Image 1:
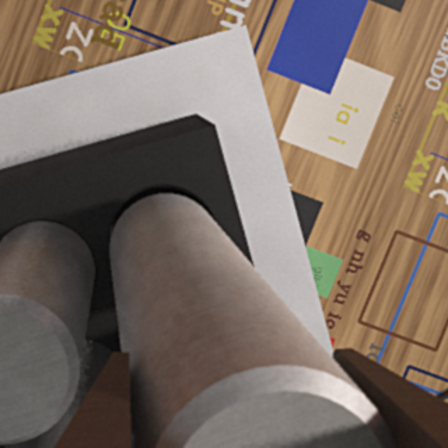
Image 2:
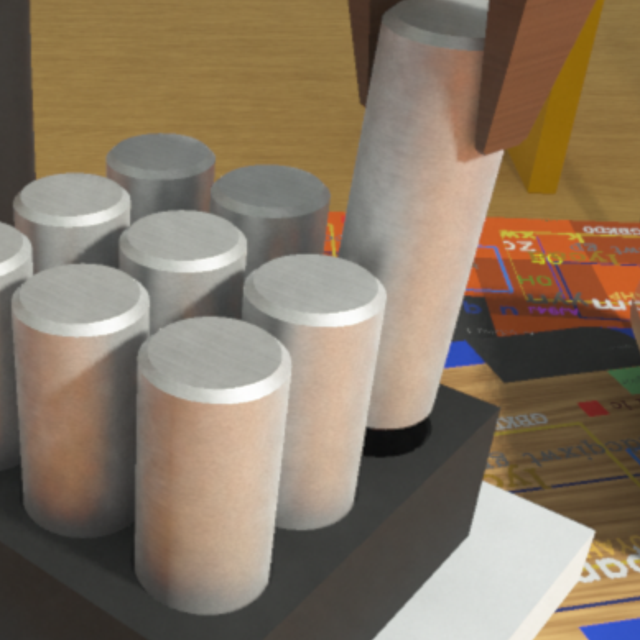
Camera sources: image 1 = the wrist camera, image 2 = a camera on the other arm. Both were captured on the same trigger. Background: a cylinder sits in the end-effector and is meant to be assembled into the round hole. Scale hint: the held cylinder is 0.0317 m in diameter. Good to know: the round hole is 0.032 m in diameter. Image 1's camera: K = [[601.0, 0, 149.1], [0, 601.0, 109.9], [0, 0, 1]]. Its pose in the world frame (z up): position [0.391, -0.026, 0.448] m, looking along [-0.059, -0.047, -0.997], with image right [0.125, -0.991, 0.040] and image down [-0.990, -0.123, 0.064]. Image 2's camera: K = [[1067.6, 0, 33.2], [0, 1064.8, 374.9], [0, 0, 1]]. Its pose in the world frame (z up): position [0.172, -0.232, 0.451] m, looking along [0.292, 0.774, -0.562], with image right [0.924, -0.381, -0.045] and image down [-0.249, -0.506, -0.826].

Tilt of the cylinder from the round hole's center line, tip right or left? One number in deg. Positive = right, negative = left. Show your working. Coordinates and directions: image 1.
Tip at [164, 246]
50 mm back along its center line: [194, 315]
If it were straight, that would be at [179, 316]
The difference has a component of 15.2 px right
At about 4.84 px/mm, that's 15.2 / 4.84 = 3.1 mm
Its rear end leans asin(3.1 / 50) = 4° that way, so its tip points left
Answer: -4
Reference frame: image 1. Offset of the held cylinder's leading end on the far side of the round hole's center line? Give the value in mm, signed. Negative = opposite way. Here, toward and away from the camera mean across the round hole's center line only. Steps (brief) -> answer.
Image 1: tip at [164, 246], round hole at [162, 239]
Image 2: tip at [371, 397], round hole at [367, 419]
Let g be the gap along the axis, d the offset away from image 1's camera, and s the offset to the right in image 1
s ≈ 0.0 mm
In image 1 it looks 1.9 mm out along the axis: 0.28 g + 0.96 d = 1.9
In image 2 it looks 6.3 mm out along the axis: 0.81 g - 0.51 d - 0.28 s = 6.3
Solving: g = 7.6 mm, d = -0.2 mm
Answer: -0.2
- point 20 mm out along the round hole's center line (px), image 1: [167, 260]
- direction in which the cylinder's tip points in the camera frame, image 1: [-0.10, -0.06, 0.99]
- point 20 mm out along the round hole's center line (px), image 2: [377, 359]
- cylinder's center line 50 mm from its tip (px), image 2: [408, 238]
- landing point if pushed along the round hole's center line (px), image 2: [368, 419]
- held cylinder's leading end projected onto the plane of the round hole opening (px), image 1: [162, 239]
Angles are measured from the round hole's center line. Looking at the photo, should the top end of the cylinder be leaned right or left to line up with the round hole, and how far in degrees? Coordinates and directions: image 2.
Left, 3°
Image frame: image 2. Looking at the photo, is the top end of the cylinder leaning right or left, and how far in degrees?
Right, 3°
